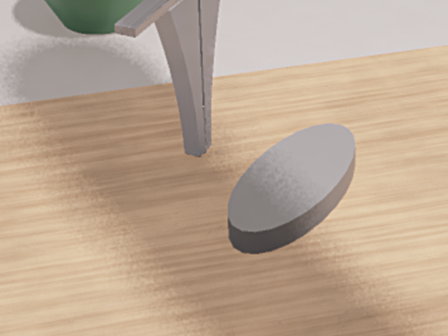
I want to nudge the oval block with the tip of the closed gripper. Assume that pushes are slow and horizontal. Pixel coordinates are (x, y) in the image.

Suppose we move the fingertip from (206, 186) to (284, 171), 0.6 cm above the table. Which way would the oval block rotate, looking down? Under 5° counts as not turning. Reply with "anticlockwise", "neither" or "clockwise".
clockwise
